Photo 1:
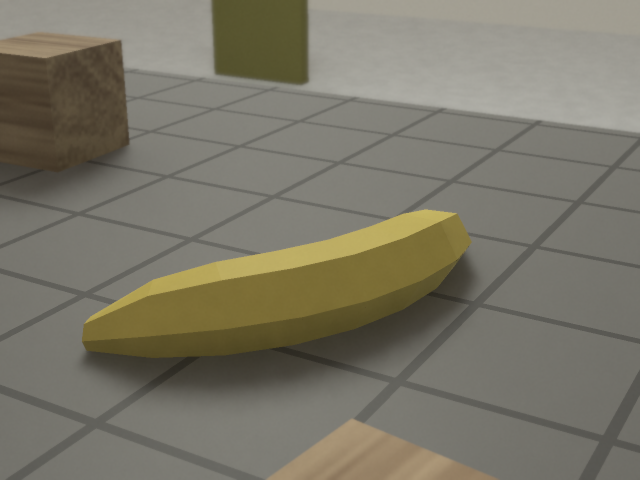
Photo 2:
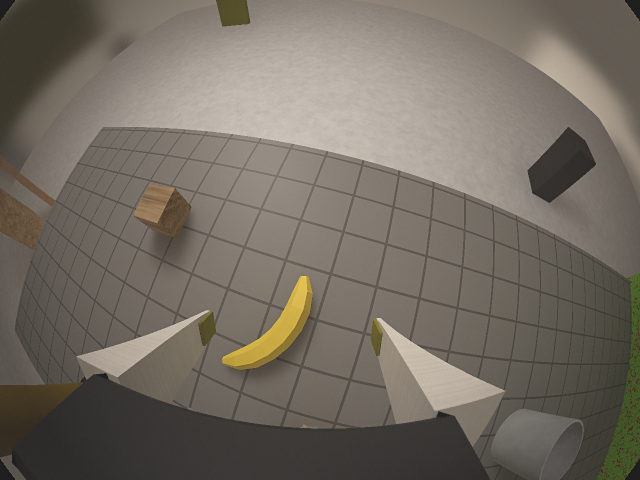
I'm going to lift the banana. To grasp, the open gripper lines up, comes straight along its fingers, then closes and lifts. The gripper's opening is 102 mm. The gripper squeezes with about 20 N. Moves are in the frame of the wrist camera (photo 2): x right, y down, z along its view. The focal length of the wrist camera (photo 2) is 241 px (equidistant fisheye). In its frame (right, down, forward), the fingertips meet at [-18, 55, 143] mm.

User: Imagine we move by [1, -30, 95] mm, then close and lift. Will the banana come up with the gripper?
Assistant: No

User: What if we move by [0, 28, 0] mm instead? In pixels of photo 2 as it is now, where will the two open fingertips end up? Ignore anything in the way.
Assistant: [219, 358] and [369, 366]

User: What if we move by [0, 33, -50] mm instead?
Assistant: [188, 404] and [385, 419]

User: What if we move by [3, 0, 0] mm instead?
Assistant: [219, 322] and [376, 328]

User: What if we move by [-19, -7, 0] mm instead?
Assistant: [190, 309] and [342, 320]

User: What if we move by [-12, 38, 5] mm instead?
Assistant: [209, 364] and [350, 375]

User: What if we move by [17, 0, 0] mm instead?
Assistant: [238, 323] and [397, 327]

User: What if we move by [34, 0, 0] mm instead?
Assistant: [263, 325] and [420, 325]

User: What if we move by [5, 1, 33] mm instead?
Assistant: [237, 310] and [368, 314]
